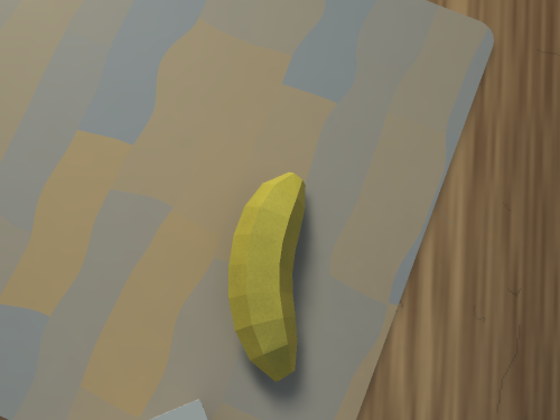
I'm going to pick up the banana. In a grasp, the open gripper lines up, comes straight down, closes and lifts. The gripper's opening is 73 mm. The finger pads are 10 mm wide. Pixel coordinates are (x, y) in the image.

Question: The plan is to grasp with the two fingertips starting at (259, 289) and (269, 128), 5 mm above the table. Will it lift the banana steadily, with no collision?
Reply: No.
